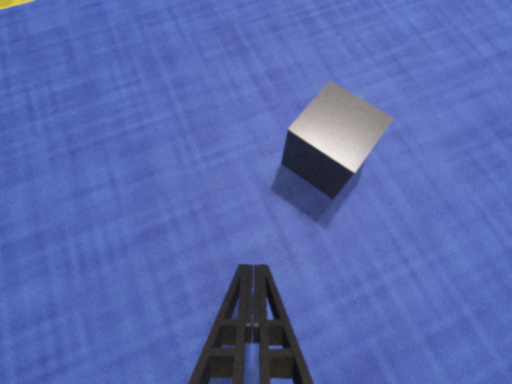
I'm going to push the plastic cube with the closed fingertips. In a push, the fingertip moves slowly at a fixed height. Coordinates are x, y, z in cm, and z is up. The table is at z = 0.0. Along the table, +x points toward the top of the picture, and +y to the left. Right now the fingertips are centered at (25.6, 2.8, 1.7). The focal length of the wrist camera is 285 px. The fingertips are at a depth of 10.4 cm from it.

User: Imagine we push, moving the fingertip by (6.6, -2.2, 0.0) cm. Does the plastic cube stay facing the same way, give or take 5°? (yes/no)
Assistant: no

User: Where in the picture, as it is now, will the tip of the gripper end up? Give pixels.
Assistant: (302, 119)

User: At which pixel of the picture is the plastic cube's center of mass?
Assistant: (331, 143)

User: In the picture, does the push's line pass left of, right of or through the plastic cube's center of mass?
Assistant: Left of it

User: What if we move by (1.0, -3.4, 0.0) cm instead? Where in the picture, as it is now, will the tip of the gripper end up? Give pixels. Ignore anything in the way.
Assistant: (343, 245)
